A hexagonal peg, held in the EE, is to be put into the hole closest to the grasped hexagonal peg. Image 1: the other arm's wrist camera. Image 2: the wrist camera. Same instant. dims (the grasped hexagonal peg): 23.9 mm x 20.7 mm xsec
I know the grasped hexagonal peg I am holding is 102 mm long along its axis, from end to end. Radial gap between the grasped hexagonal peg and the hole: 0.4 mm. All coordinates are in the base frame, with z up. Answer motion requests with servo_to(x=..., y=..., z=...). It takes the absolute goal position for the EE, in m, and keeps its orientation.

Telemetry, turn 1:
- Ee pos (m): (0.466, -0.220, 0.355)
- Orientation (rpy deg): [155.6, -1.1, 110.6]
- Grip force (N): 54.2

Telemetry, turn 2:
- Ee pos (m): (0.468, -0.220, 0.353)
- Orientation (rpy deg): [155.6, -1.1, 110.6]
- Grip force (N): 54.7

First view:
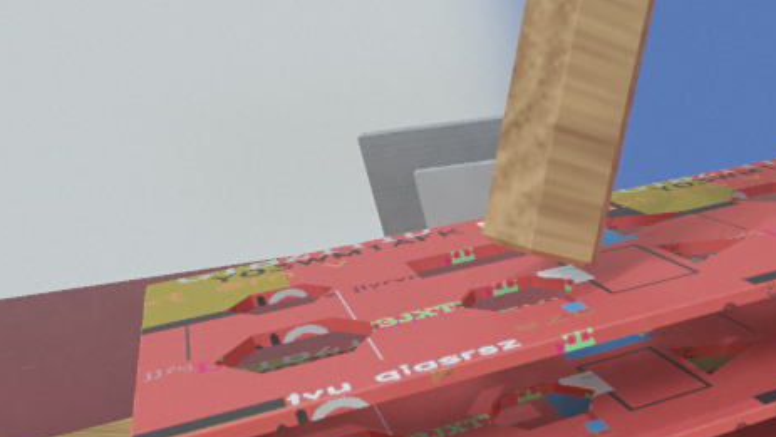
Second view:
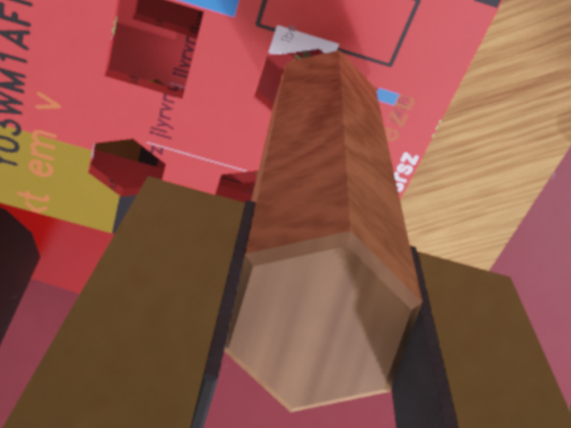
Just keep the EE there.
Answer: servo_to(x=0.468, y=-0.220, z=0.353)
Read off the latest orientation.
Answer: [155.6, -1.1, 110.6]
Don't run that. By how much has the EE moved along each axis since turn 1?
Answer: (0.002, 0.000, -0.002)
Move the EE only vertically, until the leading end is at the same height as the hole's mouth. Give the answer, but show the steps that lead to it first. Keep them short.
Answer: Now at (0.468, -0.220, 0.353)
Move by (0.000, 0.000, -0.007)
x: 0.468 + 0.000 = 0.468
y: -0.220 + 0.000 = -0.220
z: 0.353 - 0.007 = 0.346
Answer: servo_to(x=0.468, y=-0.220, z=0.346)
